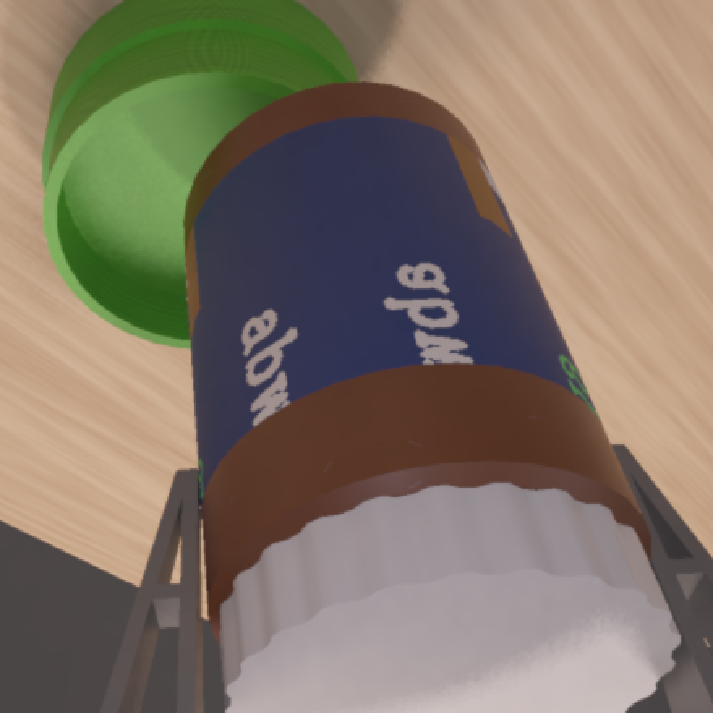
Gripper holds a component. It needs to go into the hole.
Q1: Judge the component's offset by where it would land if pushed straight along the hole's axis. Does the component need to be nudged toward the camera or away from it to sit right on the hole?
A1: Away from it
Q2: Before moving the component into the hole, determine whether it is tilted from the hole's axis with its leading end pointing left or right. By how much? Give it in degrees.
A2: Left, 2.1°
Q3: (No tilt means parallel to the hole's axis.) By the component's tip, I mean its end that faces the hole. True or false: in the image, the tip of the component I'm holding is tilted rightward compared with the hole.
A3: False
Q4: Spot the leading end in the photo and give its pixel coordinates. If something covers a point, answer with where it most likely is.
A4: (332, 218)
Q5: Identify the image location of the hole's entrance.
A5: (210, 230)
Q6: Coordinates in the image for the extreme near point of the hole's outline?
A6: (187, 88)
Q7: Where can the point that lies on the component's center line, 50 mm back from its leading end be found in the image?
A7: (375, 395)
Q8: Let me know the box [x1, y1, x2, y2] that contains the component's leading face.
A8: [192, 86, 475, 323]
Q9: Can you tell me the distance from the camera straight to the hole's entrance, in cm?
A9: 21.2 cm
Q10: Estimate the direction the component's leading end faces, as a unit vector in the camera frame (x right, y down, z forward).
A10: [-0.05, -0.76, 0.65]
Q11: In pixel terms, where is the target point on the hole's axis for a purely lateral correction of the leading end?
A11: (211, 263)
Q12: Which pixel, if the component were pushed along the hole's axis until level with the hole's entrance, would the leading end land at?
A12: (327, 185)
